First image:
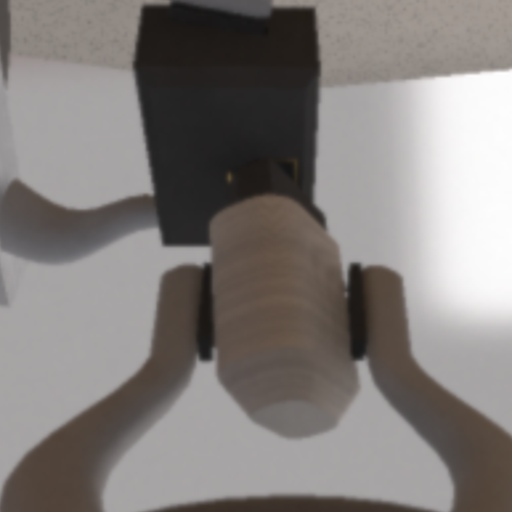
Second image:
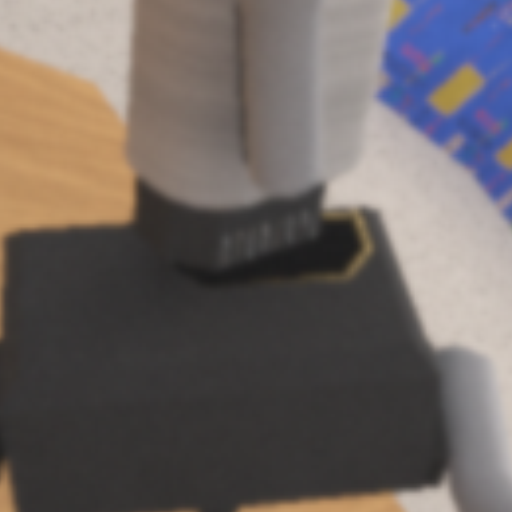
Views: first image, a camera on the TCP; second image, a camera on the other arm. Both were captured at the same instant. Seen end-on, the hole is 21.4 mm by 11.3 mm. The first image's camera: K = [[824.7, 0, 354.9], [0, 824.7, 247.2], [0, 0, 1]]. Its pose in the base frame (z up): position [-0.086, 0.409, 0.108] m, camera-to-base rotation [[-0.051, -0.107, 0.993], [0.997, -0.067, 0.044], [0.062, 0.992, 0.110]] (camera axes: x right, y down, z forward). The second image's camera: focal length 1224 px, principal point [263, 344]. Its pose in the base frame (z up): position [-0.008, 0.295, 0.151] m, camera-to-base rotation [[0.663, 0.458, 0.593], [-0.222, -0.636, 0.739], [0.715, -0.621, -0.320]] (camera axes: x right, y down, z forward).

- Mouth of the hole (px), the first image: [263, 203]
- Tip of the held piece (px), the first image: [272, 196]
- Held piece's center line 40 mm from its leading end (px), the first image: [293, 403]
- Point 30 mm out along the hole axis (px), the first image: [264, 339]
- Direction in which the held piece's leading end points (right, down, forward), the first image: [-0.14, -0.83, 0.55]
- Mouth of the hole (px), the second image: [269, 249]
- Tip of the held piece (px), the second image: [237, 231]
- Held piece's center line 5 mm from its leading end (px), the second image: [242, 191]
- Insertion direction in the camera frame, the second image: [-0.02, 0.76, 0.65]
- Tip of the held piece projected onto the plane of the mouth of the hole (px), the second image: [237, 242]
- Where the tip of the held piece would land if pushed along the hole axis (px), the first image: [272, 190]

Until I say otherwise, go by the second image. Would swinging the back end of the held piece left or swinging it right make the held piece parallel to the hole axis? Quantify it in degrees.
Left, 6 deg

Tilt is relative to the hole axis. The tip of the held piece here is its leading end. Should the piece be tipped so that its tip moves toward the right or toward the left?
Its tip should move toward the right.

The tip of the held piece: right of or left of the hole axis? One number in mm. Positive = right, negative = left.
-3.5

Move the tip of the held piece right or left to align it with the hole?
Right

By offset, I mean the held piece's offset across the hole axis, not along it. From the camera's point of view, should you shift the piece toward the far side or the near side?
The near side

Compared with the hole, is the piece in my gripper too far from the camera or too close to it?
It's too far from the camera.

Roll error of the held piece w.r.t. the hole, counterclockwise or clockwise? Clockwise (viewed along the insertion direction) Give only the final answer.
Counterclockwise

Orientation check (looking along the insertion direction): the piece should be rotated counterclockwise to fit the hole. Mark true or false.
False

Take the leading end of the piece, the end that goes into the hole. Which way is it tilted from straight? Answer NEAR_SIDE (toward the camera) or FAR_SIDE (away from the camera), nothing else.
NEAR_SIDE

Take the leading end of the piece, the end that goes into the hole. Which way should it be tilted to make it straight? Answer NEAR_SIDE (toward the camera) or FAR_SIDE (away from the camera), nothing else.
FAR_SIDE

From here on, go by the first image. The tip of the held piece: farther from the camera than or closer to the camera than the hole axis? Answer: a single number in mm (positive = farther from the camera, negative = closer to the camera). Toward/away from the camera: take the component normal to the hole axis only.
-3.3
